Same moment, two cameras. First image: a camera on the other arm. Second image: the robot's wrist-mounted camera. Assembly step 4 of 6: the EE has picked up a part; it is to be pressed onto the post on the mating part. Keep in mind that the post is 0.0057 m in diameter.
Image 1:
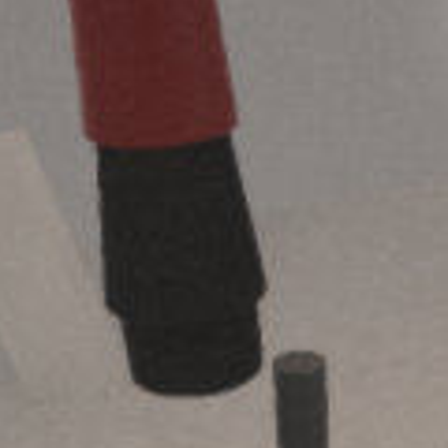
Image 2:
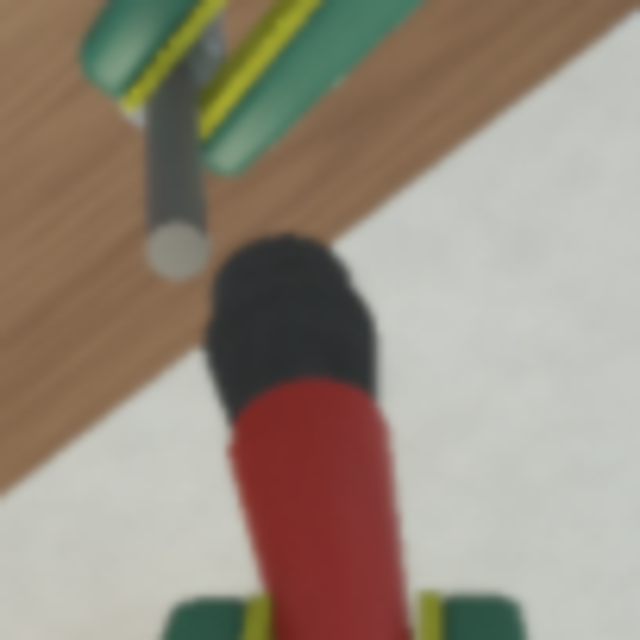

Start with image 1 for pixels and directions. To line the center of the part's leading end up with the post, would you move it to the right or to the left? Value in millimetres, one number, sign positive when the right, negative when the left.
10.4
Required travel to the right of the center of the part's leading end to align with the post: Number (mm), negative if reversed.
10.4
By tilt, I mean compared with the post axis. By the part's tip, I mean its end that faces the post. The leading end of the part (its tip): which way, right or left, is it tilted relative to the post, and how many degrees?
Right, 2.2°
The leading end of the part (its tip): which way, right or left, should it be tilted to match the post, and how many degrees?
Left, 2.2°
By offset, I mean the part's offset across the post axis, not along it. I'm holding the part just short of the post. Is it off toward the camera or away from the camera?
It's off toward the camera.
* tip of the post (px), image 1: [299, 362]
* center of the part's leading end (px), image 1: [198, 368]
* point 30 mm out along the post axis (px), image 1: [285, 45]
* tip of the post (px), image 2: [178, 251]
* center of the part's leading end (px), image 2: [281, 295]
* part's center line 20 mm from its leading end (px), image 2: [305, 422]
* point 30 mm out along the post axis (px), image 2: [186, 444]
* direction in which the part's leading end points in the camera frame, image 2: [-0.16, -0.64, 0.75]
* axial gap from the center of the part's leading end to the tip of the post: 0.4 mm
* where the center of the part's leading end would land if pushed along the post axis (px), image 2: [281, 293]
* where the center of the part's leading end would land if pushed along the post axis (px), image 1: [198, 372]
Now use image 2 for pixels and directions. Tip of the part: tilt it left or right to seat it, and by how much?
Right by 1.7°
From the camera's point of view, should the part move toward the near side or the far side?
Toward the near side.
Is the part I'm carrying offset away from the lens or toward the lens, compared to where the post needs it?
It's offset away from the lens.
